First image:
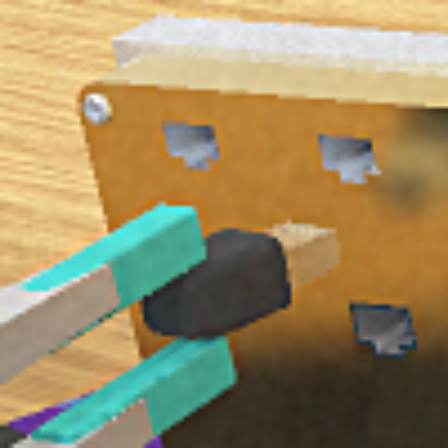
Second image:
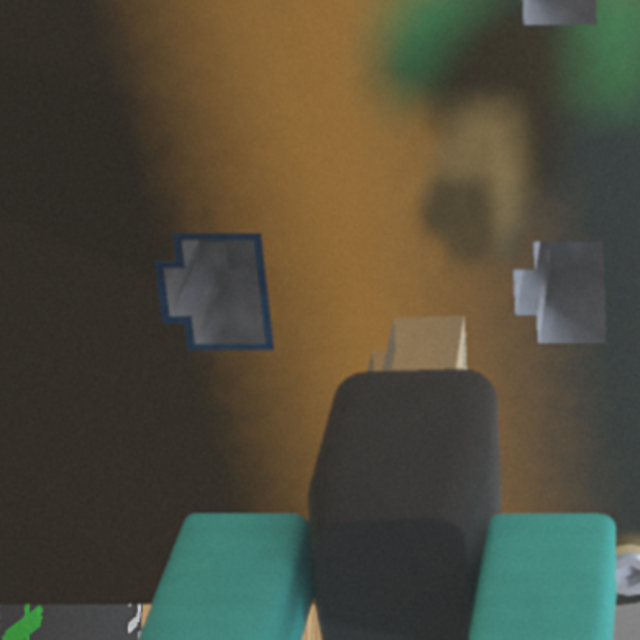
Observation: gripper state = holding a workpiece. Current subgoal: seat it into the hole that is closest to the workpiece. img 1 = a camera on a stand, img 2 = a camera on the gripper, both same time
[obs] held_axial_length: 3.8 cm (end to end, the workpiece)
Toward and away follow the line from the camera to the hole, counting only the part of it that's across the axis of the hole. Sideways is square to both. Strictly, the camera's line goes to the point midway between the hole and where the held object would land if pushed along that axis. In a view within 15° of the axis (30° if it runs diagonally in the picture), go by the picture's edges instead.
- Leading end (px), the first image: [315, 242]
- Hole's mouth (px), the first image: [347, 154]
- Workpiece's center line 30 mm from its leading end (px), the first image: [198, 292]
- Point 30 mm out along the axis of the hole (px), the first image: [251, 212]
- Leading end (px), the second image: [432, 371]
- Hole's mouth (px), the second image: [570, 292]
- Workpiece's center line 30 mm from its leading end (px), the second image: [403, 538]
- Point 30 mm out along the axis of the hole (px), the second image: [546, 471]
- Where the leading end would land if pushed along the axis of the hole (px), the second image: [451, 292]
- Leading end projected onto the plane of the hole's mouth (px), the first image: [359, 214]
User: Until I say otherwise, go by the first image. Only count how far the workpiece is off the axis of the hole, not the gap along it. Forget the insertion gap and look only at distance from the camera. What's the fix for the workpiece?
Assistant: Move it toward the camera.
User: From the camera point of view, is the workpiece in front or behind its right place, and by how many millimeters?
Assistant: Behind, 6.0 mm
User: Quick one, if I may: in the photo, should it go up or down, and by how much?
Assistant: Up, 10.6 mm
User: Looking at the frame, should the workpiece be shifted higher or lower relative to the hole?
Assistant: Higher
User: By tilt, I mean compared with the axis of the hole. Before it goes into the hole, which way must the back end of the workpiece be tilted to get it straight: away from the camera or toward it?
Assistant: The back end must be tilted 5° toward the camera.
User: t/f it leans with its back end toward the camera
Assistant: false
